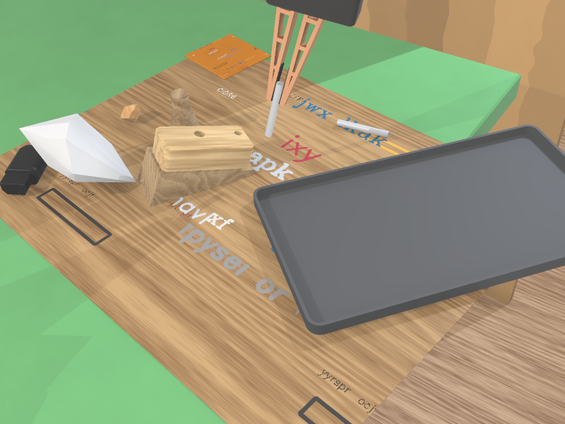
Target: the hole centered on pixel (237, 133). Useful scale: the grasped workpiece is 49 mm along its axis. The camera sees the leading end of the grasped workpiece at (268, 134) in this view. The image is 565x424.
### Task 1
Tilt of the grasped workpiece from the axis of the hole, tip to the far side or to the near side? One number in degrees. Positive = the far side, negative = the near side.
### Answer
5

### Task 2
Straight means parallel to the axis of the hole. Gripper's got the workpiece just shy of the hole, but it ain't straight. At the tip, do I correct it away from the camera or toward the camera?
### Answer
Toward

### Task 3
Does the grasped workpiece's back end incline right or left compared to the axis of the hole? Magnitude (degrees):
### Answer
left, 1°

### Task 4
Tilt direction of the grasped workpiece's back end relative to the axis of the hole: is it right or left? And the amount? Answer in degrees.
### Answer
left, 1°

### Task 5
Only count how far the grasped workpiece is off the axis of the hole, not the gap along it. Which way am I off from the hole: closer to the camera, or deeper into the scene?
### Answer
Closer to the camera.

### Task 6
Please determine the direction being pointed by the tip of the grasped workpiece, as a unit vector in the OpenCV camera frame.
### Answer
[-0.20, 0.74, 0.64]

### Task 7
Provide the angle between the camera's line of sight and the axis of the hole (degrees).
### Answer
61°

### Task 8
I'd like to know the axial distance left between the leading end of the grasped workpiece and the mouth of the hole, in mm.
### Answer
12 mm

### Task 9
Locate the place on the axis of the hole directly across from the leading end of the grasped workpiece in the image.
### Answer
(240, 120)

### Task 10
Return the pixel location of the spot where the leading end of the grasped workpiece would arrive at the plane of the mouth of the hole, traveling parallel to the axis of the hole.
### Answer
(265, 147)

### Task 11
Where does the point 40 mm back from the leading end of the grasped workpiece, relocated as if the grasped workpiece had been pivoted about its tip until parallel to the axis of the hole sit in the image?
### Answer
(279, 91)
